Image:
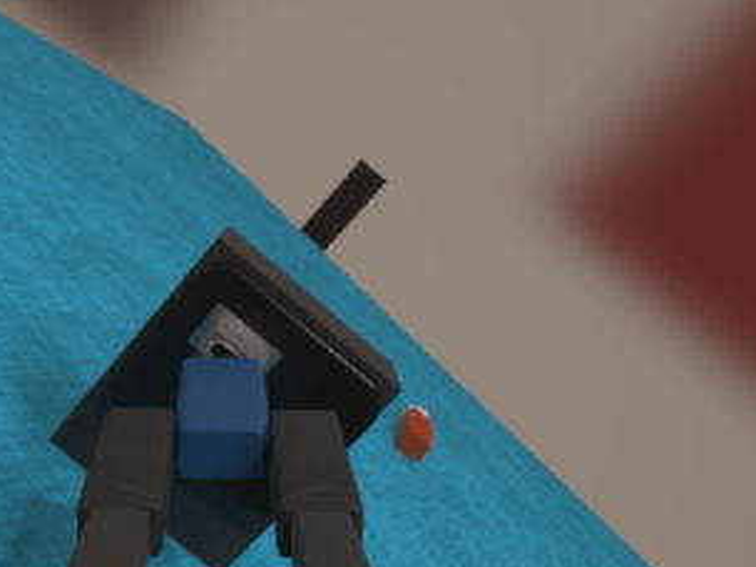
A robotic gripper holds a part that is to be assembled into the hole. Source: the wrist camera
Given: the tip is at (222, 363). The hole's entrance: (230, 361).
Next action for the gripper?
Tilt the part's rear end 6.8 deg left and 2.4 deg closer to the camera, pivoting on its tip. Turn it 38.6 deg clockwise, as seen from its rear end. Move the part 0.1 cm right. Then slide it straight in.
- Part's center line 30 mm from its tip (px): (221, 445)
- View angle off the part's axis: 22.4 deg
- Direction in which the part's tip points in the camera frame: [0.00, -0.33, 0.95]
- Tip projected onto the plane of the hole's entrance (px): (224, 359)
